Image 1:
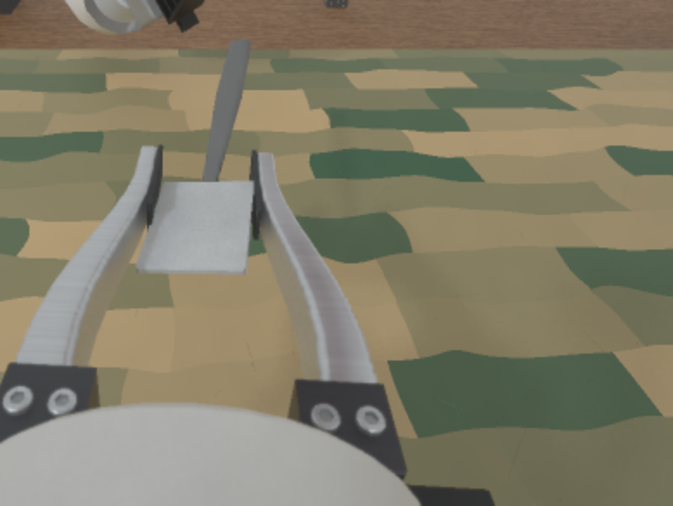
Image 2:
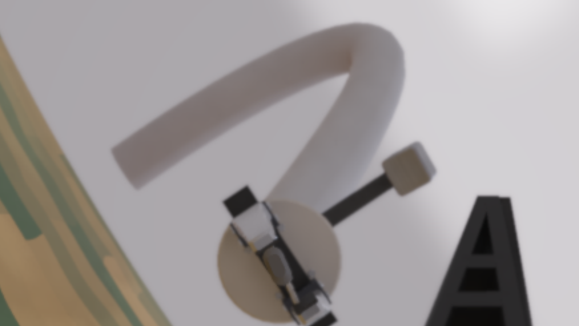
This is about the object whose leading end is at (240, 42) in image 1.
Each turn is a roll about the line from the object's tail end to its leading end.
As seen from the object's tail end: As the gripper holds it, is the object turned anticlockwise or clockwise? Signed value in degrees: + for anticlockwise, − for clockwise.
9

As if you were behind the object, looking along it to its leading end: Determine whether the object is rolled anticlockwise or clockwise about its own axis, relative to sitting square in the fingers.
anticlockwise
